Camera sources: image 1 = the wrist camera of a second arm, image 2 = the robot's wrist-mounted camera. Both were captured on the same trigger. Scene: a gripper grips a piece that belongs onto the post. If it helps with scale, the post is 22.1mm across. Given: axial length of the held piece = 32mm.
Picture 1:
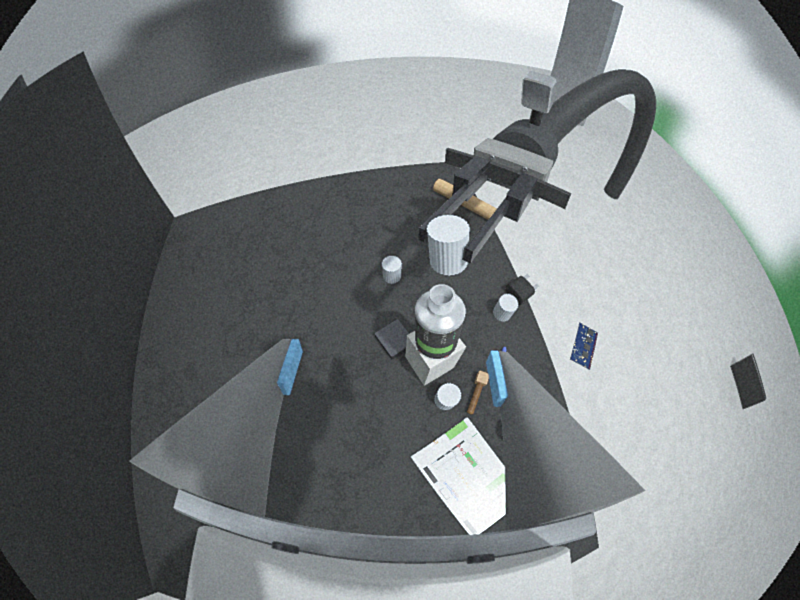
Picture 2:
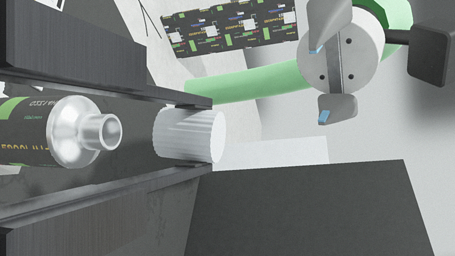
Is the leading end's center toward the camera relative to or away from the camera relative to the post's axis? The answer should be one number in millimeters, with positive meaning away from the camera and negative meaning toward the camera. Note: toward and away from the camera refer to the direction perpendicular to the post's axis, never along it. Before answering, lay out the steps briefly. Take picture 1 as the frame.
Picture 1: leading end at (448, 260), post at (442, 294)
Picture 2: leading end at (164, 131), post at (111, 132)
Let g be the gap along the axis, d the offset away from picture 1's camera, and s the offset to the right in picture 1
s ≈ 2.2 mm
In picture 1 it looks 25.1 mm out along the axis: 0.59 g + 0.81 d - 0.01 s = 25.1
In picture 2 it looks 27.9 mm out along the axis: 0.81 g - 0.53 d - 0.25 s = 27.9
Solving: g = 37.5 mm, d = 3.7 mm
=> 3.7
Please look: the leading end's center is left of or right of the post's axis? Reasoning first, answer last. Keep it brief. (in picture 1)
Leading end at (448, 260), post at (442, 294)
Gap along the axis ≈ 37.7 mm
Pushed straight on, it lands at (445, 291)
Its miss has a component of 2.6 px right
Scale that way ≈ 1.2 px/mm
Offset = 2.6 / 1.2 = 2.2 mm
=> Right
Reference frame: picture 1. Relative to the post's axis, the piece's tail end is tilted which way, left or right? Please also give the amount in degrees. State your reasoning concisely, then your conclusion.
Leading end at (448, 260)
30 mm back along its center line: (448, 230)
If it were straight, that would be at (452, 230)
The difference has a component of 4.1 px left
At about 1.51 px/mm, that's 4.1 / 1.51 = 2.7 mm
Its tail end leans asin(2.7 / 30) = 5° that way, so its leading end points right
=> 5° left
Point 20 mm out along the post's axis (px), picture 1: (443, 279)
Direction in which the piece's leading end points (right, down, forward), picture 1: [0.14, 0.58, 0.80]
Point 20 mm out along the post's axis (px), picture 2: (140, 132)
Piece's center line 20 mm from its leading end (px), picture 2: (198, 135)
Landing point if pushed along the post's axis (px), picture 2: (107, 131)
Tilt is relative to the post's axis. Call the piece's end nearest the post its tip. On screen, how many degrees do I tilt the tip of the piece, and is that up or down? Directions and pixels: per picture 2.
5°, down
